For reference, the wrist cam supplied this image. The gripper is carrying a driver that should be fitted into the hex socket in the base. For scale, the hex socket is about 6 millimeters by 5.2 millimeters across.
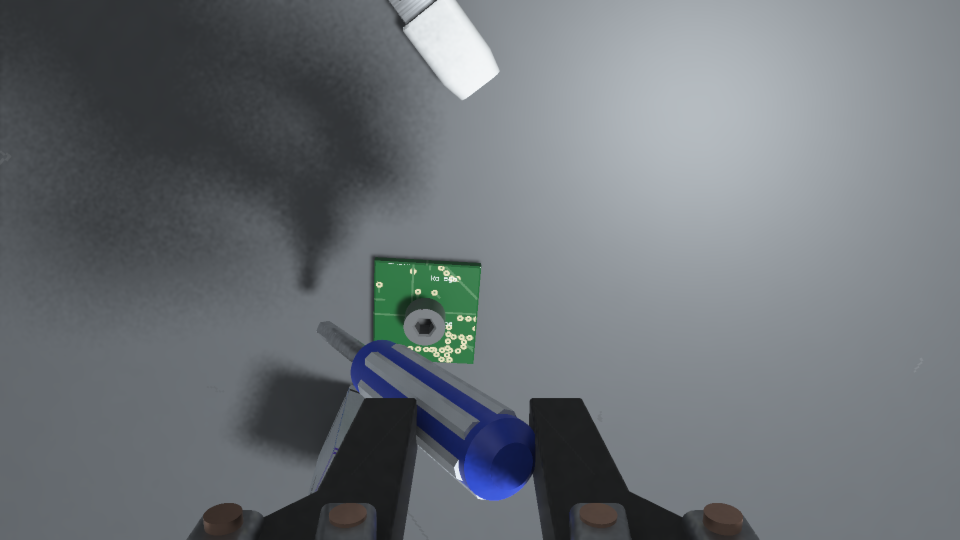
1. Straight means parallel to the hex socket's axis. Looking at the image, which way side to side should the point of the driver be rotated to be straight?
Right

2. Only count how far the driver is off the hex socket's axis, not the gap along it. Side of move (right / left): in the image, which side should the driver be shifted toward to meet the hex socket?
Right

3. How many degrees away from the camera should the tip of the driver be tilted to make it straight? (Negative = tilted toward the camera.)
-21°
